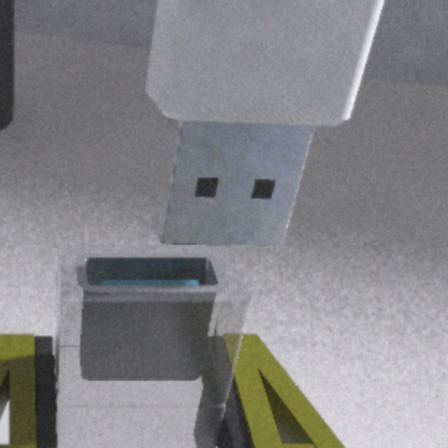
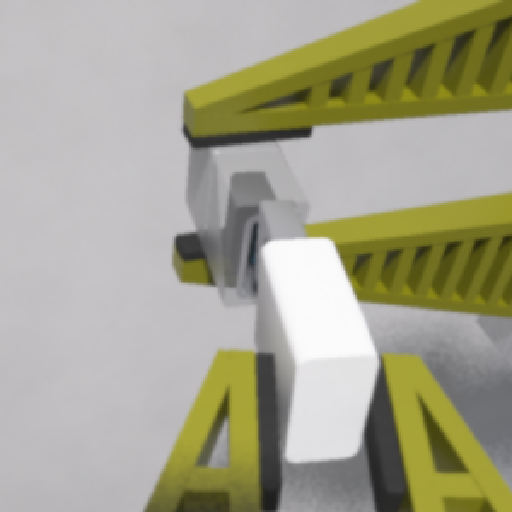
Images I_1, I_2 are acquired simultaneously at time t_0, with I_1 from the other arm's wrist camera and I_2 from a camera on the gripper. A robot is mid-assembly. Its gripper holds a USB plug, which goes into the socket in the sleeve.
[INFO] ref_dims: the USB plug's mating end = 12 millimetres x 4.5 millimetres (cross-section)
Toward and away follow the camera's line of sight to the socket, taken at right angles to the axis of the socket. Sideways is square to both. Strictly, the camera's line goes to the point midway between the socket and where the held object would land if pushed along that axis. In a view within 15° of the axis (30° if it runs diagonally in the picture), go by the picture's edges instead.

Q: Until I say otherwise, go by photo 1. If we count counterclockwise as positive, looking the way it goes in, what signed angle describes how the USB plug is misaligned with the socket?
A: 3.6°
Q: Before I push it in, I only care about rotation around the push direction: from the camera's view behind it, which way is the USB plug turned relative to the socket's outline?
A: Counterclockwise
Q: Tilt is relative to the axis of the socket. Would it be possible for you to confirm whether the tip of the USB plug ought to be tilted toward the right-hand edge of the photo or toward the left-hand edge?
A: It ought to be tilted toward the right-hand edge.
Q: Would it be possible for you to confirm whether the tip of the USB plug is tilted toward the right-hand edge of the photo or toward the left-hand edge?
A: It is tilted toward the left-hand edge.
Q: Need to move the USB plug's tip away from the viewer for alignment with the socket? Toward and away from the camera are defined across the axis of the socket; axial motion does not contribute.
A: no
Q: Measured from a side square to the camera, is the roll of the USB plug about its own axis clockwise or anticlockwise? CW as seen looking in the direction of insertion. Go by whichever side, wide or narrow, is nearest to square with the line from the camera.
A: anticlockwise
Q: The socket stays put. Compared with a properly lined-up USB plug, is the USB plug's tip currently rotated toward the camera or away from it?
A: The tip is rotated 6.6° toward the camera.
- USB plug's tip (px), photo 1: (215, 236)
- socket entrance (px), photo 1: (150, 271)
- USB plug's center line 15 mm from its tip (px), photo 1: (250, 73)
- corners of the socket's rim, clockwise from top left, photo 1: (84, 257), (209, 257), (219, 286), (88, 286)
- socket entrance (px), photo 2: (264, 257)
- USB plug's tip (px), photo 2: (273, 238)
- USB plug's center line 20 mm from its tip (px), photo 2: (304, 335)
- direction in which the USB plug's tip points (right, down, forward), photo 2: [-0.13, -0.72, 0.69]
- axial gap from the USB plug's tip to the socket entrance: 4 mm
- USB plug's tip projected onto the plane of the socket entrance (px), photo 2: (266, 222)
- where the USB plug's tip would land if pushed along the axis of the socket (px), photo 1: (209, 268)
